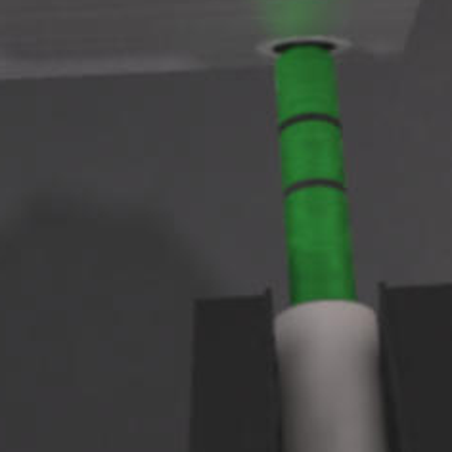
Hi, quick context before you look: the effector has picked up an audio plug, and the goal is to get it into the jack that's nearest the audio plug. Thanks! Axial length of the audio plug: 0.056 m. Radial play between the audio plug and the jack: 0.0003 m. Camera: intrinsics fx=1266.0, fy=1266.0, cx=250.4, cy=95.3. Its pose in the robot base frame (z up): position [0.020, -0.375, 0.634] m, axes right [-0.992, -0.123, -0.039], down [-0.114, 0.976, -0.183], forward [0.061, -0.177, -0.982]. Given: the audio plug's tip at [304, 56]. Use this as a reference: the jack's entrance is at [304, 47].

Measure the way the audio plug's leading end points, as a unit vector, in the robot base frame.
[0.17, -0.91, -0.37]
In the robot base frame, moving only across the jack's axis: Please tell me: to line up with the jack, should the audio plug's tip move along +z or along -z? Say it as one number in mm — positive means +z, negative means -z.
-0.1
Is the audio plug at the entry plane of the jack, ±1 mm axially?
yes
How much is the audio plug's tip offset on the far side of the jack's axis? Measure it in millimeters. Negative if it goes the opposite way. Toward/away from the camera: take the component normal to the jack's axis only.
-0.1
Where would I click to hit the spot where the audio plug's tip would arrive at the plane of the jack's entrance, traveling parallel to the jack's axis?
[303, 47]
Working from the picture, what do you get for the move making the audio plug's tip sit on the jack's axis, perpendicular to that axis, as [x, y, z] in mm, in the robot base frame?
[0.0, 0.0, -0.1]
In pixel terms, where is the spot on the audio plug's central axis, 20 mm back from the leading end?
[317, 225]
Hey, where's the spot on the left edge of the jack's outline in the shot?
[271, 49]
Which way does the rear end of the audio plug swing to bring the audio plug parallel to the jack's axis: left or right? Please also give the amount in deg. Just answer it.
1.5° left
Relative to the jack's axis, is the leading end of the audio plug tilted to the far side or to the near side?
far side
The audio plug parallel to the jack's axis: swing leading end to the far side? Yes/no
no
